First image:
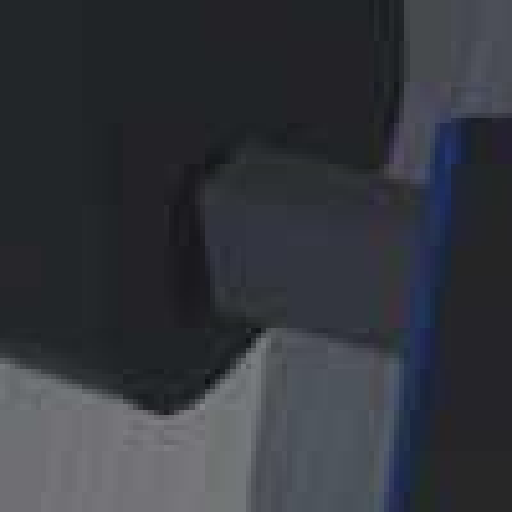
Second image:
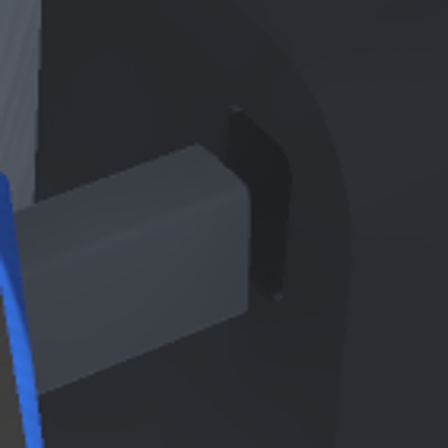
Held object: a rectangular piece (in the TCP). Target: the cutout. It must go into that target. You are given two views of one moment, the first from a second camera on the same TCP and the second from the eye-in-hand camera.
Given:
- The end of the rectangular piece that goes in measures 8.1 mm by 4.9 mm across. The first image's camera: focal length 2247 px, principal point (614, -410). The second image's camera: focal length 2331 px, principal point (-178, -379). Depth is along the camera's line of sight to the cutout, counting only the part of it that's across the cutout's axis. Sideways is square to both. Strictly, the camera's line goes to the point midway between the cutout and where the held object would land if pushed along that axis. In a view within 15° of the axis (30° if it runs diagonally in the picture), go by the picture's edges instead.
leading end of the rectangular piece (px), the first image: (228, 225)
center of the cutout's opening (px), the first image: (206, 233)
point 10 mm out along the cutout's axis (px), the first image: (366, 282)
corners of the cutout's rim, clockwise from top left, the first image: (169, 193), (230, 135), (240, 269), (181, 332)
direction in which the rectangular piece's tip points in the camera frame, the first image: [-0.90, -0.09, 0.43]
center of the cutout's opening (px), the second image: (252, 203)
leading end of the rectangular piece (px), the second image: (226, 225)
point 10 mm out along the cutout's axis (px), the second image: (84, 252)
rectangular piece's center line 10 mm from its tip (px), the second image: (59, 290)
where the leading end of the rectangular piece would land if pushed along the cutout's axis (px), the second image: (250, 218)
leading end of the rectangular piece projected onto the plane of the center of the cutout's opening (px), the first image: (205, 218)

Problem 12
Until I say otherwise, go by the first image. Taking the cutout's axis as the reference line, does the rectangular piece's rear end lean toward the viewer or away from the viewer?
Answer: toward

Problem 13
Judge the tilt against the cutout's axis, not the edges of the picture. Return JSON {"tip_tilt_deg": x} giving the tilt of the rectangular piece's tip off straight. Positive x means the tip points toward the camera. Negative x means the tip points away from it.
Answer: {"tip_tilt_deg": -3.7}

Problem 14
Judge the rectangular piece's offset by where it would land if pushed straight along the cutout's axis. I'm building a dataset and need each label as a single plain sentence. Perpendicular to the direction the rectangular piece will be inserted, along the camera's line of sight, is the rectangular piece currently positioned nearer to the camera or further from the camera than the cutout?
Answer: It is positioned nearer to the camera.

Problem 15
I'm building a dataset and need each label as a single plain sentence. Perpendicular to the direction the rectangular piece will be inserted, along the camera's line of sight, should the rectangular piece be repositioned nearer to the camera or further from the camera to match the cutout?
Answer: It should be repositioned further from the camera.
